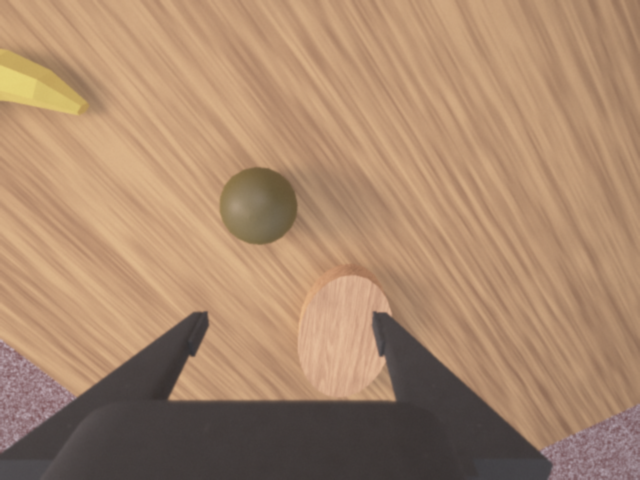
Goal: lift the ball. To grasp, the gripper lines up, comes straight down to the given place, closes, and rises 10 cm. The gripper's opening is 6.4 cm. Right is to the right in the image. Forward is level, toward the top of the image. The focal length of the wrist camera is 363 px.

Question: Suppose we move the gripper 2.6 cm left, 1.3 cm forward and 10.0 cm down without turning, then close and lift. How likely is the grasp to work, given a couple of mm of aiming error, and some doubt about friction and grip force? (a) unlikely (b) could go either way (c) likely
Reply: b

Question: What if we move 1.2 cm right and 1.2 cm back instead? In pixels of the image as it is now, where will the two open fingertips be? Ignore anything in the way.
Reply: [240, 342] and [398, 342]

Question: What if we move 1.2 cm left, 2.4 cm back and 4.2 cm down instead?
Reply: [213, 311] and [335, 311]

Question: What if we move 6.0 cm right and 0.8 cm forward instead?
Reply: [362, 298] and [528, 299]

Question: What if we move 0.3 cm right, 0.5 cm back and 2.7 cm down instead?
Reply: [233, 293] and [370, 293]
